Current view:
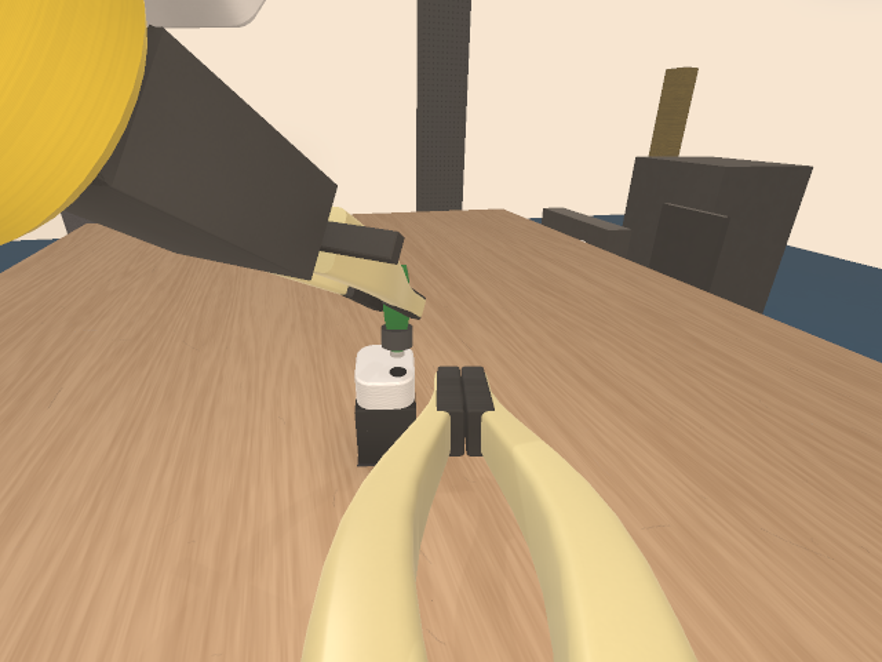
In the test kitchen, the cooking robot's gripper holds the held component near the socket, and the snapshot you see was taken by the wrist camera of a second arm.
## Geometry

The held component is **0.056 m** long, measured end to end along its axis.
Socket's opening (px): (397, 371)
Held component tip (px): (397, 354)
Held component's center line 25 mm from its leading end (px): (396, 317)
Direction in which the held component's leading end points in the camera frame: [-0.03, 0.89, 0.46]
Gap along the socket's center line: 11.2 mm
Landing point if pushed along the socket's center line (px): (397, 369)
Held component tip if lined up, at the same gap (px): (397, 356)
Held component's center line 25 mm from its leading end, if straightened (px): (396, 318)
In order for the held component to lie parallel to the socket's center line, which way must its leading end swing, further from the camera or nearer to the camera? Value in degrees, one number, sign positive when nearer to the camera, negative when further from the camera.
-3.7
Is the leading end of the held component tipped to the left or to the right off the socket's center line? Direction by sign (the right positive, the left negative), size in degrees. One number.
-0.2
